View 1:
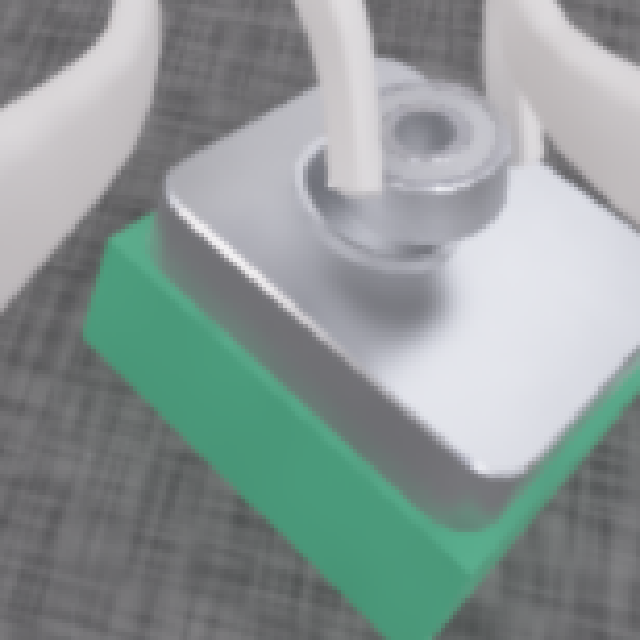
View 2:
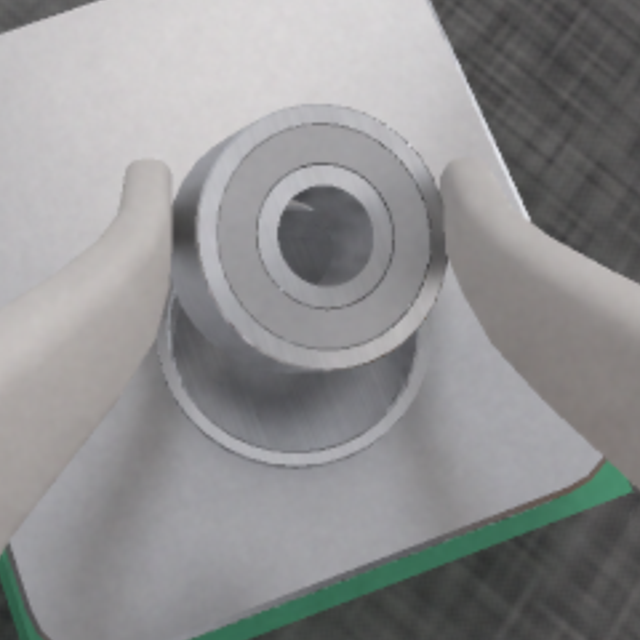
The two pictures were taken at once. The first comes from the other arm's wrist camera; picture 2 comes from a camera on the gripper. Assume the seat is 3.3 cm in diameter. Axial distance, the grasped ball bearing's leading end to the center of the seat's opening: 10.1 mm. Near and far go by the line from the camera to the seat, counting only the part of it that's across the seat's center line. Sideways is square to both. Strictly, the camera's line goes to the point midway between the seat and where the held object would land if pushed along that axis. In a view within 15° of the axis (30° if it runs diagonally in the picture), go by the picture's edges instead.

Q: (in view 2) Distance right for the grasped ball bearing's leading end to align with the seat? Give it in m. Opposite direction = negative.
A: +0.0011
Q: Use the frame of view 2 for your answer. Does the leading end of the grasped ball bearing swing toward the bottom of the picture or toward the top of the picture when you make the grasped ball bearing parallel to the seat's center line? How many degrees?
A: 9° down
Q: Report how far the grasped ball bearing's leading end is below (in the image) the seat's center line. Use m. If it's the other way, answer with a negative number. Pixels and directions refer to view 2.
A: -0.0082
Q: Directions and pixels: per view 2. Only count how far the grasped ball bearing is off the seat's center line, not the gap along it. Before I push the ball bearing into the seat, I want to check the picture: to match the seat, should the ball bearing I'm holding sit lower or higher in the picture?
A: lower
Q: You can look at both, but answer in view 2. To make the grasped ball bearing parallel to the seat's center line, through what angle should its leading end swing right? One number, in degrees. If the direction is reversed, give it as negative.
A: +16
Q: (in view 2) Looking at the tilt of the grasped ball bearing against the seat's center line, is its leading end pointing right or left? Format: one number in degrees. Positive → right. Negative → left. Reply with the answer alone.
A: -16
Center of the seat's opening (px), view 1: (382, 193)
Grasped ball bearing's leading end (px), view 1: (424, 186)
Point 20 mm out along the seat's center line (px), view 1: (414, 122)
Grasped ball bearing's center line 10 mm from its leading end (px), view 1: (424, 148)
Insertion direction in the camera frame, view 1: [-0.24, 0.77, 0.59]
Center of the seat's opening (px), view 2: (293, 326)
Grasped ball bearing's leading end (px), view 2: (287, 246)
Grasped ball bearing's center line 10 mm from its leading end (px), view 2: (314, 239)
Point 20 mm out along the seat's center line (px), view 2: (301, 291)
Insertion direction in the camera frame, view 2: [0.02, 0.29, 0.96]
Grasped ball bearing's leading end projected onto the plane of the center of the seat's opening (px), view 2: (283, 266)
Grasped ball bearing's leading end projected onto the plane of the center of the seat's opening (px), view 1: (408, 221)
